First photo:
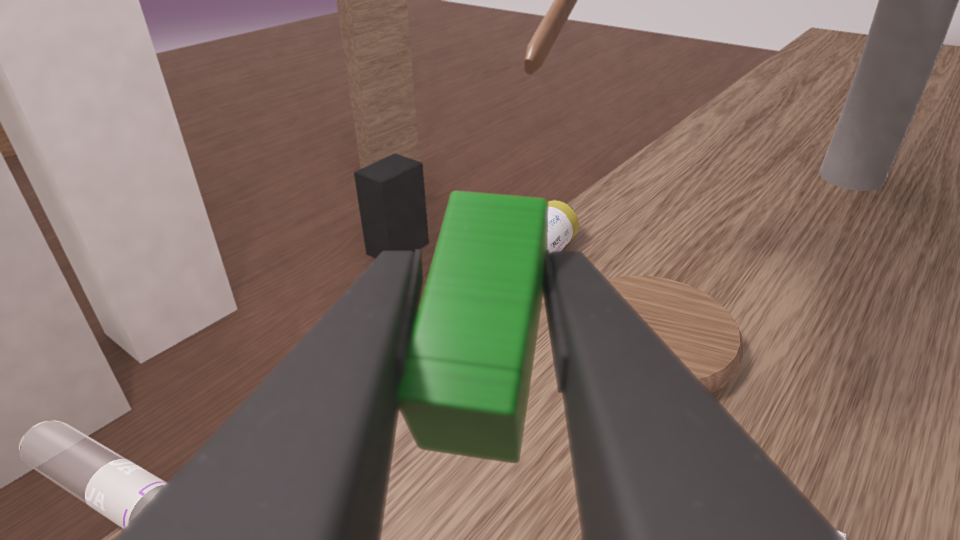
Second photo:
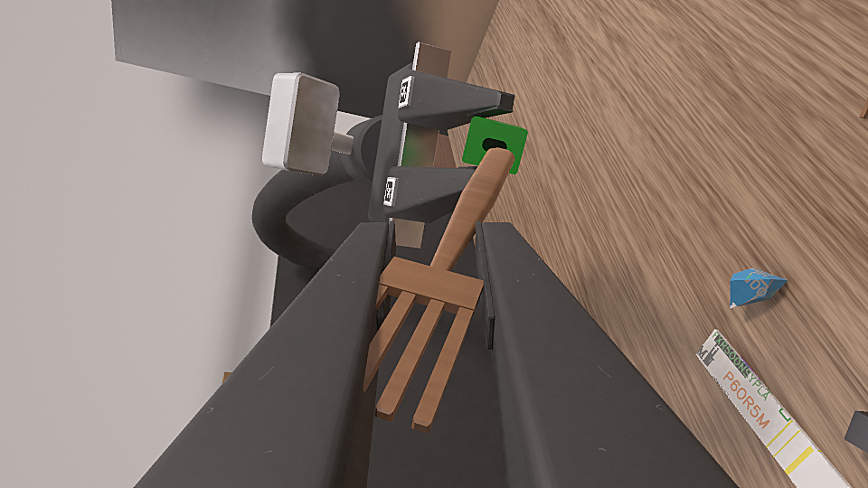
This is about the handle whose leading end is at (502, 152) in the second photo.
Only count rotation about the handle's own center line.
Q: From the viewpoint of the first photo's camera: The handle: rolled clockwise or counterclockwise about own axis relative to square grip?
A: Counterclockwise
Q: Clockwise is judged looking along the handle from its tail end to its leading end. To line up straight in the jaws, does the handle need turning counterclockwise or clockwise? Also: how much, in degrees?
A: Counterclockwise, 8°
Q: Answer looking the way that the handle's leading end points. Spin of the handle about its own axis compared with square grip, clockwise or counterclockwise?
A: Clockwise
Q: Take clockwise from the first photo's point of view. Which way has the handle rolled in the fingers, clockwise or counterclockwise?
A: Counterclockwise
